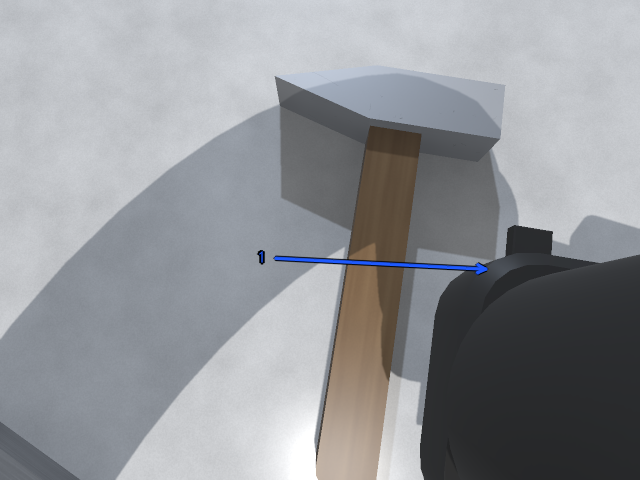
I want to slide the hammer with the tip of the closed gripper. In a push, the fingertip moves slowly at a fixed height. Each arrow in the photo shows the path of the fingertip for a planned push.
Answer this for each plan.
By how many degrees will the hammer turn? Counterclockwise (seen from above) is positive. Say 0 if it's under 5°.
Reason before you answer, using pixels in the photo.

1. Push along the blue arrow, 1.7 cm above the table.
Center of mass: (401, 127)
Path: (275, 258) to (485, 269)
Looking along the push, its line passes 7.2 cm right of the center of mass.
Pushing on the right turns it counterclockwise.
Answer: 46
